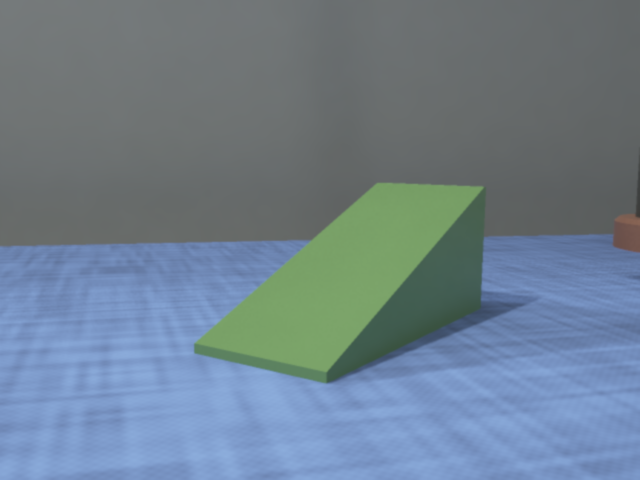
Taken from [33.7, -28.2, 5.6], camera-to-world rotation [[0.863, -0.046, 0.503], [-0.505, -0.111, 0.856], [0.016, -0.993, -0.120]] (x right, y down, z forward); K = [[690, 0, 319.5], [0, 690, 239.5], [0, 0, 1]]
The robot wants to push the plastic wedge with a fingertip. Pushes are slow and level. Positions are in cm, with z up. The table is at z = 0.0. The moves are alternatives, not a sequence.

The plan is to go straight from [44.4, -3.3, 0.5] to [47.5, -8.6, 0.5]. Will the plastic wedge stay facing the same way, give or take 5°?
Yes.

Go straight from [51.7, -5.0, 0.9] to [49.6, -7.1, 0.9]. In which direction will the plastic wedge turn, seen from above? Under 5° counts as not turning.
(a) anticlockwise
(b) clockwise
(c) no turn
c

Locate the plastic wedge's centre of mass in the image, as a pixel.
[381, 274]

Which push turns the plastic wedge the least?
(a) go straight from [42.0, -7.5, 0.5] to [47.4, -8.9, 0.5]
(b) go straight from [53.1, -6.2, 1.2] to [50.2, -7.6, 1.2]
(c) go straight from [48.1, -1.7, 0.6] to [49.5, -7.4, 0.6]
(b)

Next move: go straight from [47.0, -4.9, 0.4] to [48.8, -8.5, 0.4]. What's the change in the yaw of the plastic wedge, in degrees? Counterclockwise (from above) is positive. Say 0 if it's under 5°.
-26

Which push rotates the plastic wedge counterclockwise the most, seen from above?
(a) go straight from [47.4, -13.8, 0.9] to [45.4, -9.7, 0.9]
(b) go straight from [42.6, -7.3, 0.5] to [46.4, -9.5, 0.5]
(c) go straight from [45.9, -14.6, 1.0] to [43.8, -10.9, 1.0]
(b)

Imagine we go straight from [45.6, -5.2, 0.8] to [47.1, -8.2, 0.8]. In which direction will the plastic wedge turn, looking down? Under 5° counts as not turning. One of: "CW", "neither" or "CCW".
neither

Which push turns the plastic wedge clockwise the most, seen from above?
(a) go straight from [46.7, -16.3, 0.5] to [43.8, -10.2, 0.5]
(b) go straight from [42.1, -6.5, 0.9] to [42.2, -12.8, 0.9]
(a)
